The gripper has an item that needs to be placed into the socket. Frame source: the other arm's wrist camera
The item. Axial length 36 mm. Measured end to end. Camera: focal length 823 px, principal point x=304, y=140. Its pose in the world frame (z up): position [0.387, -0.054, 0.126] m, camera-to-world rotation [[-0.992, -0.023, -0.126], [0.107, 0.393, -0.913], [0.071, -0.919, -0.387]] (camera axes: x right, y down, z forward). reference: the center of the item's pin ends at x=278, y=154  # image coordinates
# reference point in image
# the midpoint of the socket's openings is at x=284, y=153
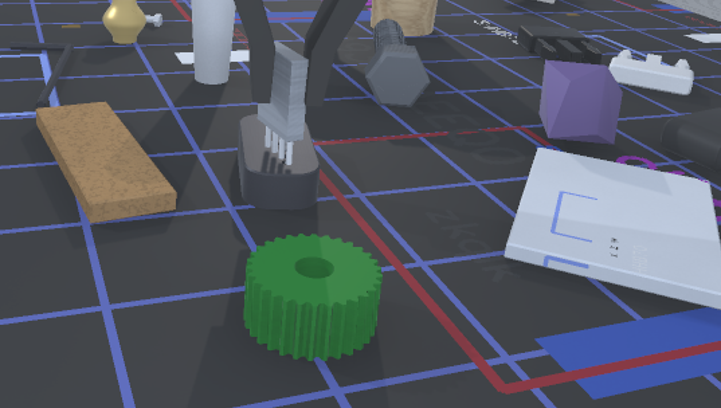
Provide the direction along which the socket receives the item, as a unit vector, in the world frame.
[0.00, 0.00, -1.00]

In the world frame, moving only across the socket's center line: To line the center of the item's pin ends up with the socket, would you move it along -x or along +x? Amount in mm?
-x, 2.6 mm

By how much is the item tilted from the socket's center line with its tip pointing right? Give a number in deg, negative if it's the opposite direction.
0.0

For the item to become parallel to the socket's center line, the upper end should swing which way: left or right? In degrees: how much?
0.0 degrees

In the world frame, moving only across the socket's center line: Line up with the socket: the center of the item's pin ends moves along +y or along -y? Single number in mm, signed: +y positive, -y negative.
-4.3

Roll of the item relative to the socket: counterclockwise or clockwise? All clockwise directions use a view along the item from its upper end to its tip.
Counterclockwise

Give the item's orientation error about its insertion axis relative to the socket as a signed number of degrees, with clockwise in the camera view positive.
-22.2°

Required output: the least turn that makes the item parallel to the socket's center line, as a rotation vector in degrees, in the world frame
[0, 0, 0]

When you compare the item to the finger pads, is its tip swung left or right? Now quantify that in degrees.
Right, 1.9 degrees

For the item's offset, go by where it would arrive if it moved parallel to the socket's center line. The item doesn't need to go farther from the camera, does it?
Yes, it does.

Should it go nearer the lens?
No

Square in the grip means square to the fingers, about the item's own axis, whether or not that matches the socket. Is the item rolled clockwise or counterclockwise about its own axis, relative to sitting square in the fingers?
Counterclockwise

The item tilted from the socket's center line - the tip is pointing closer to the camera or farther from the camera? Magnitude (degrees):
0.0 degrees
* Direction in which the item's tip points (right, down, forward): [-0.07, 0.92, 0.39]
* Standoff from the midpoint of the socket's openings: 1.2 mm
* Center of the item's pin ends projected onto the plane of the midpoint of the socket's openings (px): x=277, y=158
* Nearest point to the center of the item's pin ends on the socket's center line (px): x=284, y=149
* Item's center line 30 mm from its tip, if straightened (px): x=283, y=69
